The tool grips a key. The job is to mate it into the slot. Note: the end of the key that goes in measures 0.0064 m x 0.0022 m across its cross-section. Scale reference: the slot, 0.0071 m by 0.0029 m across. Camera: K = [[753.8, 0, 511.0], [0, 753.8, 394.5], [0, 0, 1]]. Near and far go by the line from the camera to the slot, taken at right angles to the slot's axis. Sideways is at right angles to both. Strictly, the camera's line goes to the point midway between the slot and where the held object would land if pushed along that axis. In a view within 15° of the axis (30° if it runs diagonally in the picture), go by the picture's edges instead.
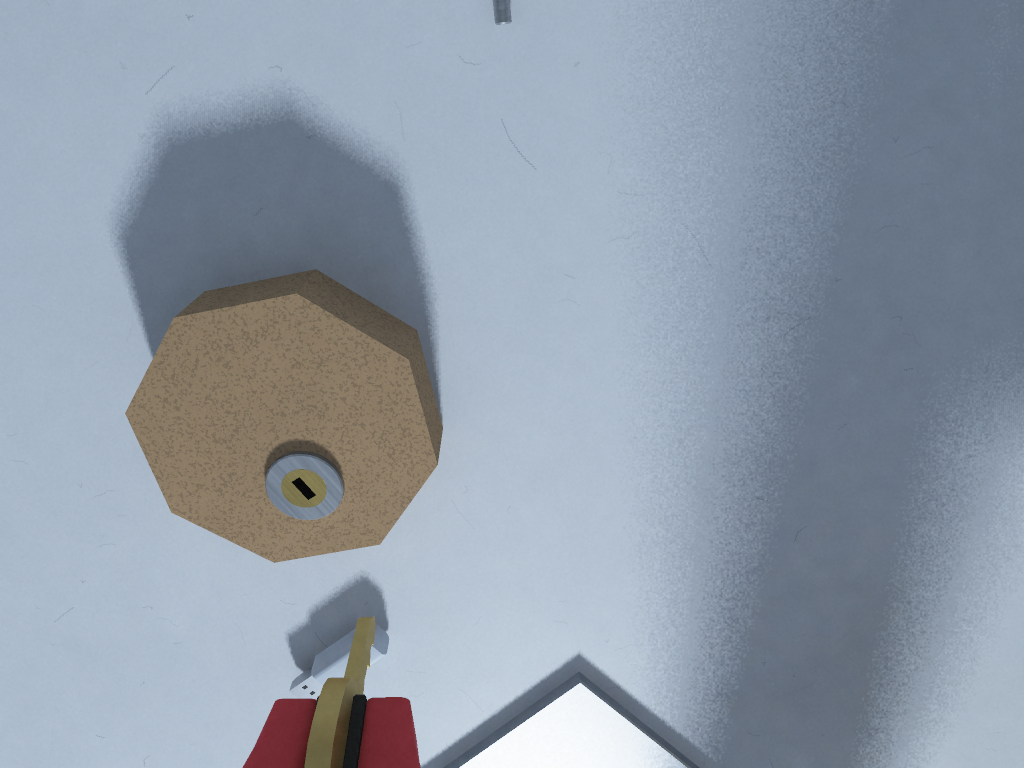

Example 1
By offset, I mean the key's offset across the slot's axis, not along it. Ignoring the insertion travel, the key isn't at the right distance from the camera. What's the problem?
It's too close to the camera.
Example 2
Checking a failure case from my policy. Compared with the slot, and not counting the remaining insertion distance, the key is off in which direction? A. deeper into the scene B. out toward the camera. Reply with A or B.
B
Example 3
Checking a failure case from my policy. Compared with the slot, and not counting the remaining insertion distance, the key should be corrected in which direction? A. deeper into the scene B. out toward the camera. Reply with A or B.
A
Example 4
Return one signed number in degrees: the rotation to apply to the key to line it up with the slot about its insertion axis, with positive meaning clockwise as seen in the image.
-33
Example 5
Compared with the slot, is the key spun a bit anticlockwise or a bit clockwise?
clockwise
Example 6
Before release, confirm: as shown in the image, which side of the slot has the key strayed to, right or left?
Right
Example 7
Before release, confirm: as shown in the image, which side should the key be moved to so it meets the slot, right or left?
Left
